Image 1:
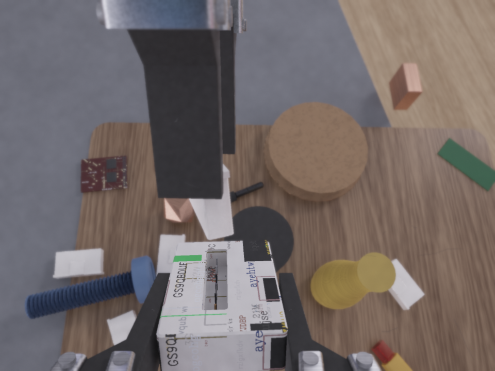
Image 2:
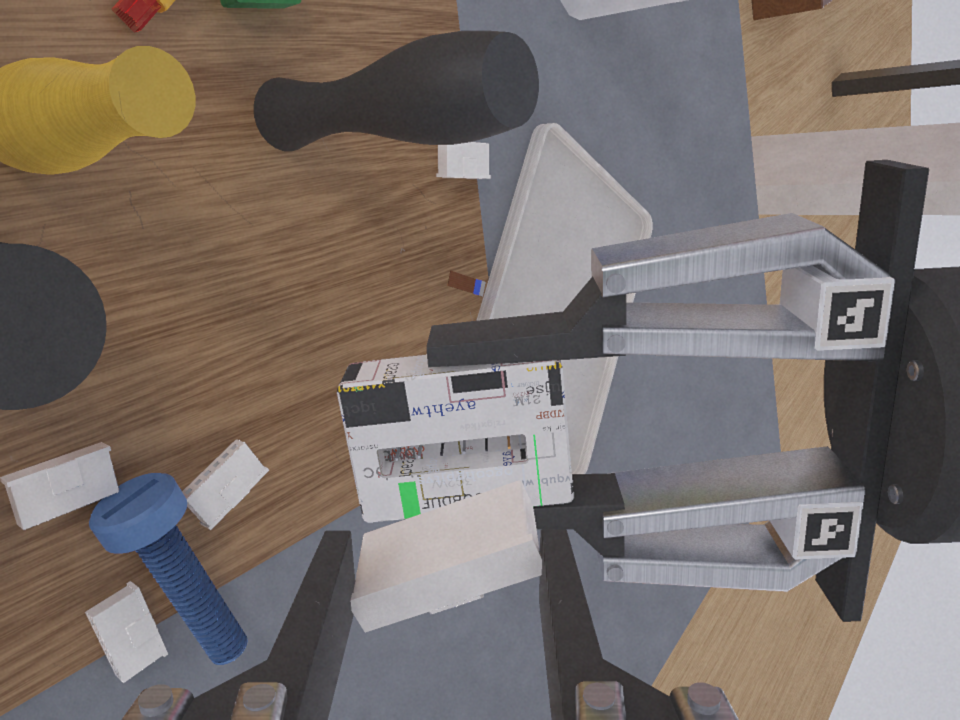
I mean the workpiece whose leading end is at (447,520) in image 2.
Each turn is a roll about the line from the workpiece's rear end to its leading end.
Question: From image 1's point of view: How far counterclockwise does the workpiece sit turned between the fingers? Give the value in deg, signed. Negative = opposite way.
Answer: 21
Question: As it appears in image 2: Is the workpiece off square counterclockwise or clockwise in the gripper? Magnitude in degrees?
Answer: counterclockwise, 21 degrees
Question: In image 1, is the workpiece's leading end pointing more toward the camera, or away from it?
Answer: away
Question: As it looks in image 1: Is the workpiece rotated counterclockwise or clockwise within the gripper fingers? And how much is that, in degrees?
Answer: counterclockwise, 21 degrees
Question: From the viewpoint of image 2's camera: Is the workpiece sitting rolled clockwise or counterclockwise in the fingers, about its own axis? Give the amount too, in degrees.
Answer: counterclockwise, 21 degrees
